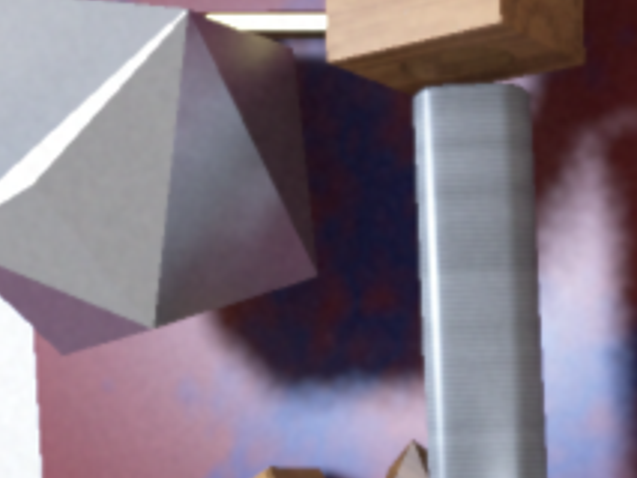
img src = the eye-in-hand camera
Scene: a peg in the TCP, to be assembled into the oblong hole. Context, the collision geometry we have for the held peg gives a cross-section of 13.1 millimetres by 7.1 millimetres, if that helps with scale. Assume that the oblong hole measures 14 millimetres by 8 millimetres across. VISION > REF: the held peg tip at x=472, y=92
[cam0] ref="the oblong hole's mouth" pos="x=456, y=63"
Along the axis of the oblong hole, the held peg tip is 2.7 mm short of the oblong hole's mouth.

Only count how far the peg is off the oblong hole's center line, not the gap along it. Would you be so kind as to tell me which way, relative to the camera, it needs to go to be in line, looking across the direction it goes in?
Toward the camera
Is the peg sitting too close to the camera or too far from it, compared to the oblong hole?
Too far
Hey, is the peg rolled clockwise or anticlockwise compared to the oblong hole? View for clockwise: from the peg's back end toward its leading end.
clockwise
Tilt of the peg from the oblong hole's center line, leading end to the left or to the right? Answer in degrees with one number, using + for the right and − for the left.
-1
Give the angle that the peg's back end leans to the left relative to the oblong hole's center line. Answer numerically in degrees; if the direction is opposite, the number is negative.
-1
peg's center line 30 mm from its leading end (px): x=483, y=357
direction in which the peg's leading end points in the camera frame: [-0.05, -1.00, 0.08]
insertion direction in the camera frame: [-0.02, -1.00, 0.06]
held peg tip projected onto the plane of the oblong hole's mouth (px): x=471, y=69
